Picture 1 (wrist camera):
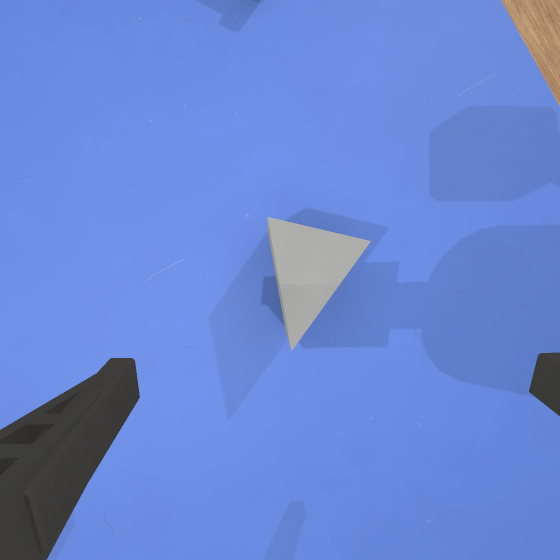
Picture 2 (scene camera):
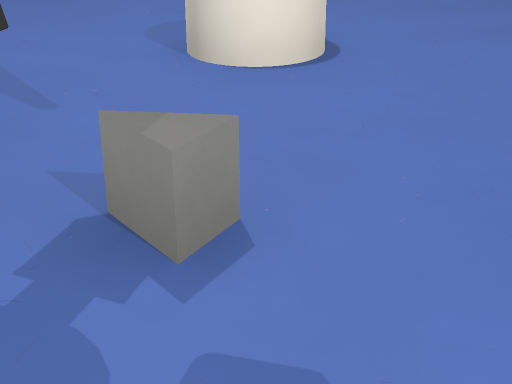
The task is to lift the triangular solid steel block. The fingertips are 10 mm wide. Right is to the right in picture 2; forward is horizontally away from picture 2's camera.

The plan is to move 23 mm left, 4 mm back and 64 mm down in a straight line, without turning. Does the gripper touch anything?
No.
